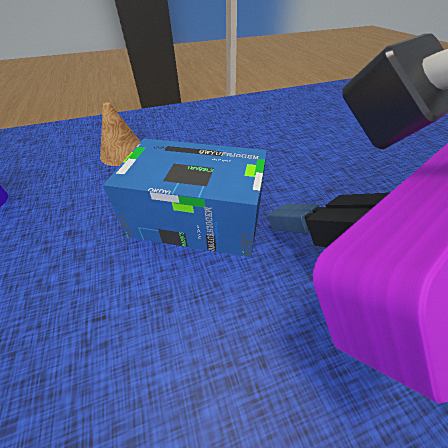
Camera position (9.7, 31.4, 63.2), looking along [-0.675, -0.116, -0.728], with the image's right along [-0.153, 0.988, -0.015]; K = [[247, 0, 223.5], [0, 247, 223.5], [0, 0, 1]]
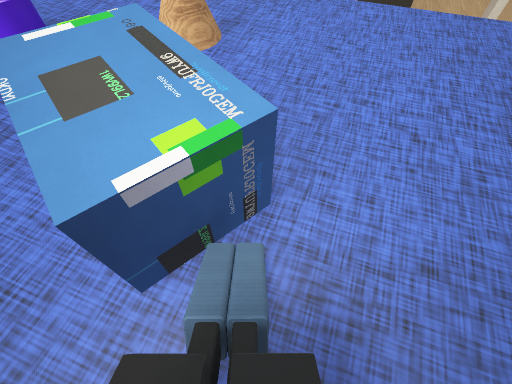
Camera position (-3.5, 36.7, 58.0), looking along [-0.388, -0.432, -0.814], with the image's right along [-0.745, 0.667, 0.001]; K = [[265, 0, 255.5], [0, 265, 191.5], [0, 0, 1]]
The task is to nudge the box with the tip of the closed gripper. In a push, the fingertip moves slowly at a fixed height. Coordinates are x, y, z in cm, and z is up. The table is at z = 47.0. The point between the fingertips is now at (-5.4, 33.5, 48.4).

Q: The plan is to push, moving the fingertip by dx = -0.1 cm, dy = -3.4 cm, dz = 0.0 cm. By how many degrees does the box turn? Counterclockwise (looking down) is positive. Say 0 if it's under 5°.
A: 0

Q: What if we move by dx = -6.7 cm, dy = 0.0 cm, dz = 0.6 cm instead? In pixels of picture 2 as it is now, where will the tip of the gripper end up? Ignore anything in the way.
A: (349, 159)
